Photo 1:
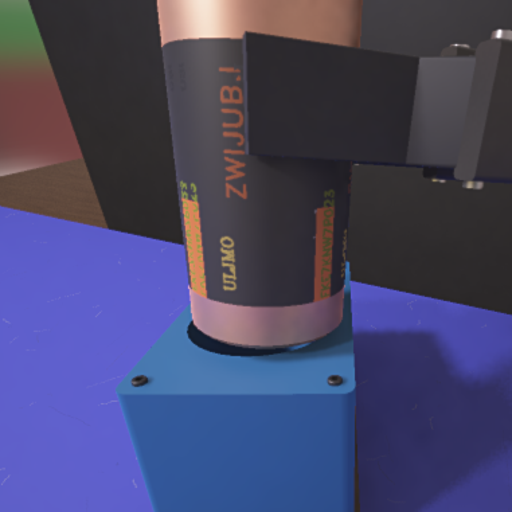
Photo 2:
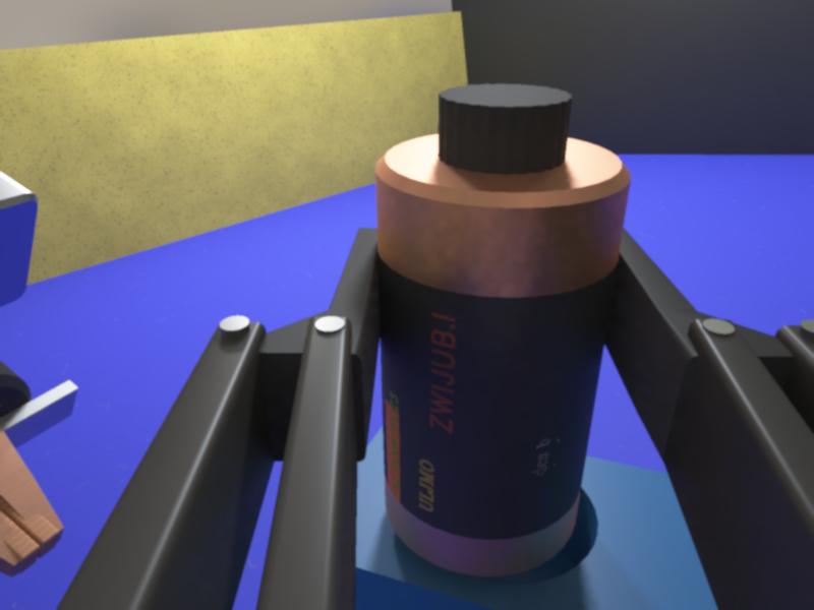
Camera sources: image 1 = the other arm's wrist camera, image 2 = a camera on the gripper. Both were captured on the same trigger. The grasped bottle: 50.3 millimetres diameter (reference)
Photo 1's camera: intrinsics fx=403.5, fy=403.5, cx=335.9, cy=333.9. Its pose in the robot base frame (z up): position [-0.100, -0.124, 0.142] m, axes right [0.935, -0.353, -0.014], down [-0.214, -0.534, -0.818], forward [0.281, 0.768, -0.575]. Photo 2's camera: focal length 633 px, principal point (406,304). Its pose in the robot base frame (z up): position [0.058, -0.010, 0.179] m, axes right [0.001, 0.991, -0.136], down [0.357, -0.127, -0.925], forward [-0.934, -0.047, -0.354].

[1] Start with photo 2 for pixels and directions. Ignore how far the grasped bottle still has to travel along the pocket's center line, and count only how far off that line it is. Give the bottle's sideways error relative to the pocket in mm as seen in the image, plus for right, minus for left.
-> -5.8 mm
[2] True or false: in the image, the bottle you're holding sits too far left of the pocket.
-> True
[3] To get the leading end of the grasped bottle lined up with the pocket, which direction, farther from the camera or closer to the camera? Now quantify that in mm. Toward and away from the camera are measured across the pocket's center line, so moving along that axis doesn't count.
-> farther, 2.8 mm
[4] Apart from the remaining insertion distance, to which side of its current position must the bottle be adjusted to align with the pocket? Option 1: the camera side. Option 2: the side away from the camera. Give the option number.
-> 2
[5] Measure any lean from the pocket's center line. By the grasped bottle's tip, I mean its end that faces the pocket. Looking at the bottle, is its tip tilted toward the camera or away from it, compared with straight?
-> away
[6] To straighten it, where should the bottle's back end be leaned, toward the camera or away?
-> It should be leaned away from the camera.
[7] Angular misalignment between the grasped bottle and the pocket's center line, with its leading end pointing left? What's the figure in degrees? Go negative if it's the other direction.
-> 0
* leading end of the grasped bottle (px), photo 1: (269,317)
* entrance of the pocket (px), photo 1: (261,320)
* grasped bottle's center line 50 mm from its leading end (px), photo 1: (266,160)
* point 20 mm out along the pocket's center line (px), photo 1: (256,267)
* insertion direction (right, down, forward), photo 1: [0.01, 0.89, 0.45]
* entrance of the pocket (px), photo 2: (500,508)
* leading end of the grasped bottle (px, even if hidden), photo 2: (478,502)
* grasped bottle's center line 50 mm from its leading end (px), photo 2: (488,342)
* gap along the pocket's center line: 3.6 mm
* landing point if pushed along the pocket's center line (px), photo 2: (478,513)
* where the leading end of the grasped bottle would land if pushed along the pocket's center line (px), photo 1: (270,326)
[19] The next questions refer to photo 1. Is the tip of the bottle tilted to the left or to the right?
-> The tip is tilted to the left.
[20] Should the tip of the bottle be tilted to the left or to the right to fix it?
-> The tip should be tilted to the right.
